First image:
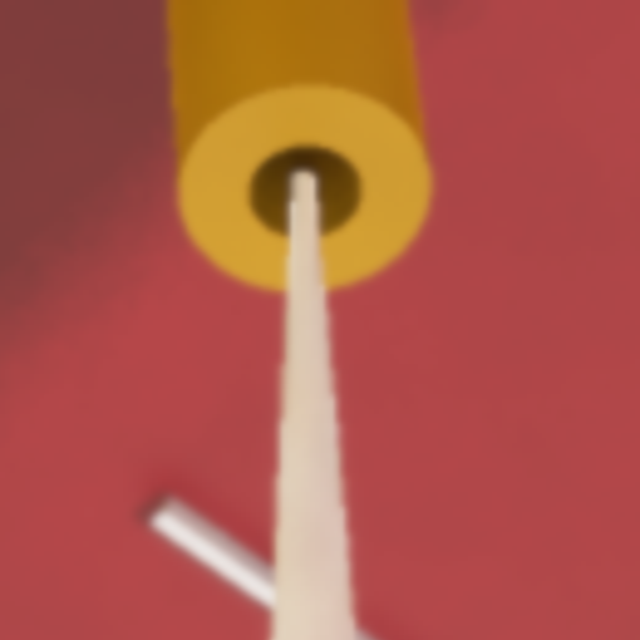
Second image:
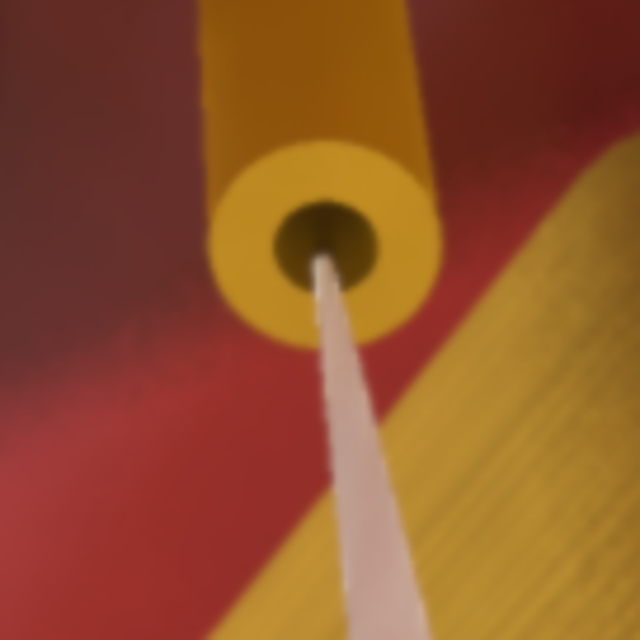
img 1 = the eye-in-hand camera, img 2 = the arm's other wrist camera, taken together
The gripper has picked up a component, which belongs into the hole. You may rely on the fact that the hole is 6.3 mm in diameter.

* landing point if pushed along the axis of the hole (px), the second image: (322, 263)
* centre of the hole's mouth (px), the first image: (305, 193)
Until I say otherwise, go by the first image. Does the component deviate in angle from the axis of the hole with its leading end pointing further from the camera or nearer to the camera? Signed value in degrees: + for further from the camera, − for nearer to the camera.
0
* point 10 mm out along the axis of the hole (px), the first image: (317, 322)
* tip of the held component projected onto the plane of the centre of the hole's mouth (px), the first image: (303, 177)
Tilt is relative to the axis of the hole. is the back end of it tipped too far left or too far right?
left
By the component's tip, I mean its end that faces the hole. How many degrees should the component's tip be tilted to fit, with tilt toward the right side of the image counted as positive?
-3°
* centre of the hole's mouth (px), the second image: (326, 248)
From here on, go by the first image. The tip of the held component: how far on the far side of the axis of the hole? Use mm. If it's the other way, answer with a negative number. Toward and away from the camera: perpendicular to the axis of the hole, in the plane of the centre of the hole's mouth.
-1
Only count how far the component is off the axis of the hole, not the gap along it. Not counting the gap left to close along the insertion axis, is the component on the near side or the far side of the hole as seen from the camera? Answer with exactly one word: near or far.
near
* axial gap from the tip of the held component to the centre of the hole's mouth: 0 mm
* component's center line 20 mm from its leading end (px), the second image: (359, 470)
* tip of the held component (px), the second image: (323, 264)
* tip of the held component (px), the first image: (303, 180)
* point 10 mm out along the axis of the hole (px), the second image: (335, 343)
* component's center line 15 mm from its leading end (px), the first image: (307, 377)
